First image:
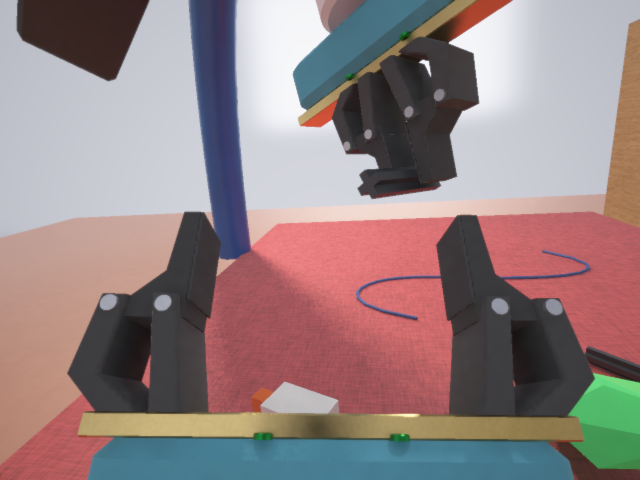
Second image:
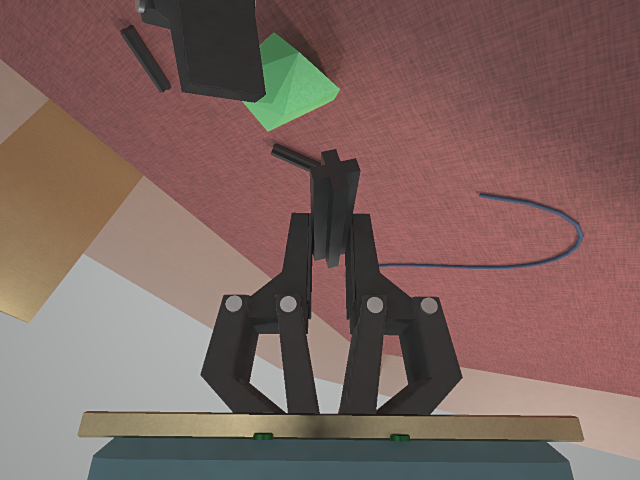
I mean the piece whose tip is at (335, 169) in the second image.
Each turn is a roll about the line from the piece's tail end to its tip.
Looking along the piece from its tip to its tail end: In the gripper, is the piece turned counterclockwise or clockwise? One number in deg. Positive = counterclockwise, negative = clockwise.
15
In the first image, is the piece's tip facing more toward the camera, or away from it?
Toward
